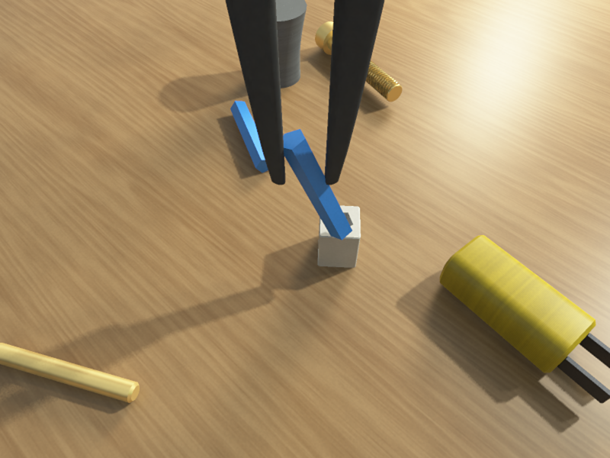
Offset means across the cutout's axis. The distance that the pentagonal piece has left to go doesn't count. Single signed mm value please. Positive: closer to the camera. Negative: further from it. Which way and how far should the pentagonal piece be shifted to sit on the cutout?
-7.3

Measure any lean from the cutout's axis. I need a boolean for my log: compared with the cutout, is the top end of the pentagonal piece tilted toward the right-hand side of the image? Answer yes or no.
no

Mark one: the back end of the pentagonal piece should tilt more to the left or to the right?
right

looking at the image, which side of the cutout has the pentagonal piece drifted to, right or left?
right

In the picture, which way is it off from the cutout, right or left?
right

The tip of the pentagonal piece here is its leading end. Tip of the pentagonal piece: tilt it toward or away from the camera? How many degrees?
Toward, 4°

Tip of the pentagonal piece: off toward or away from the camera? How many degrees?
Away, 4°

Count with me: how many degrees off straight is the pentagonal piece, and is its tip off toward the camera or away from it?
4 degrees, away from the camera.
